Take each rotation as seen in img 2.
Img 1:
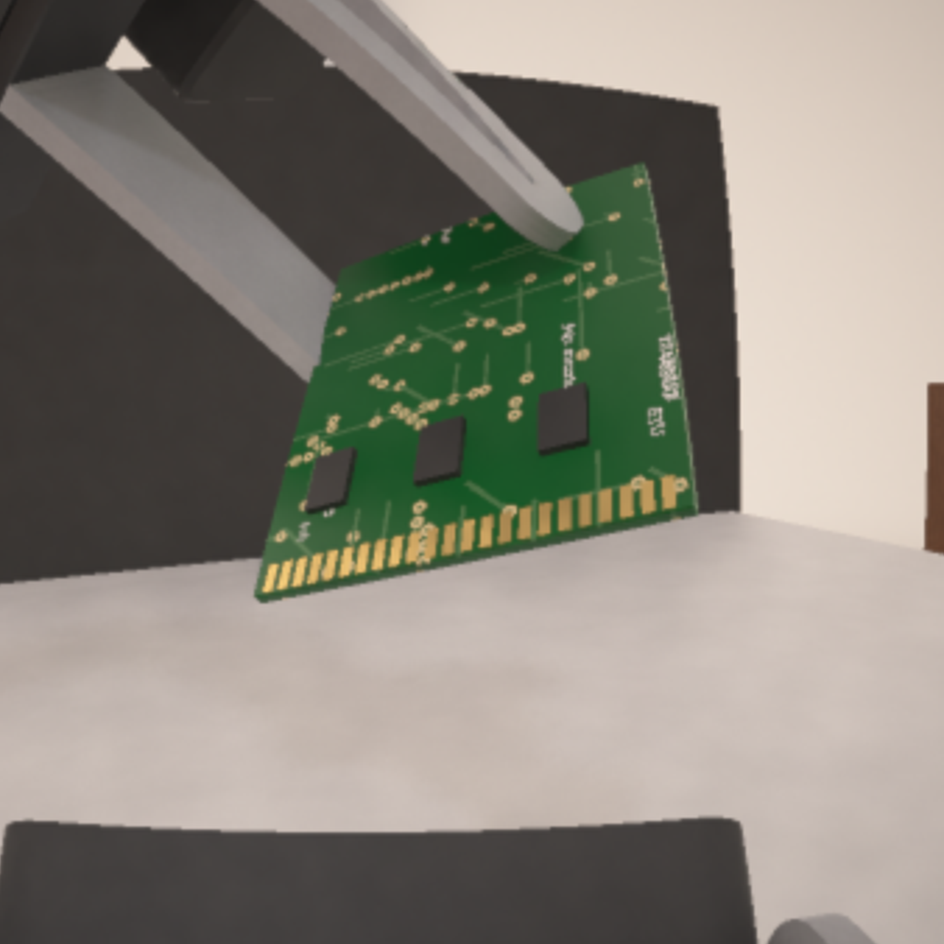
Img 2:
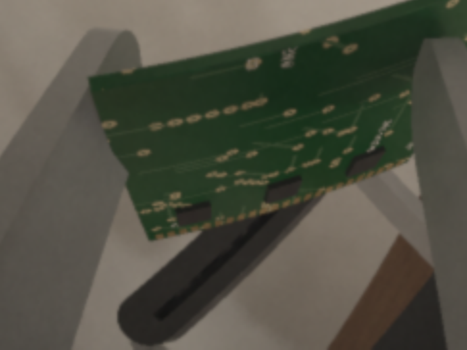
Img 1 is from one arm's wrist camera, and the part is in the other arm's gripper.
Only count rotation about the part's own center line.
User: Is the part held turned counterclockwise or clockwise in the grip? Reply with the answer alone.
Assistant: counterclockwise
